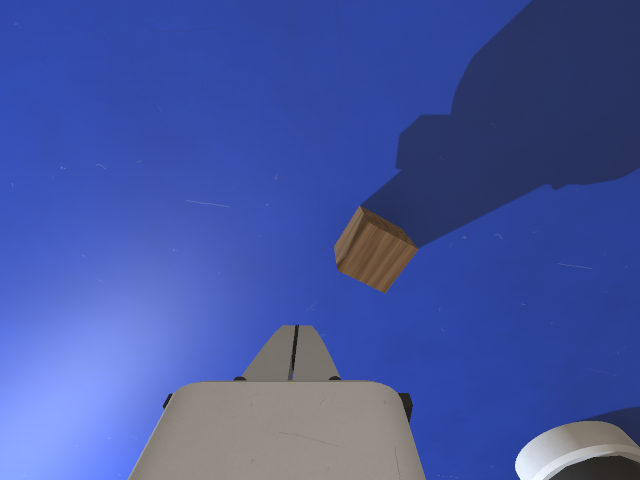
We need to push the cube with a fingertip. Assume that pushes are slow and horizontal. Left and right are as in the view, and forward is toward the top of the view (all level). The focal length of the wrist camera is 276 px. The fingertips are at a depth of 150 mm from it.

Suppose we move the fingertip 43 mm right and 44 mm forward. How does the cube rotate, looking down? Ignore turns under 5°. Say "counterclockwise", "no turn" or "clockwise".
counterclockwise
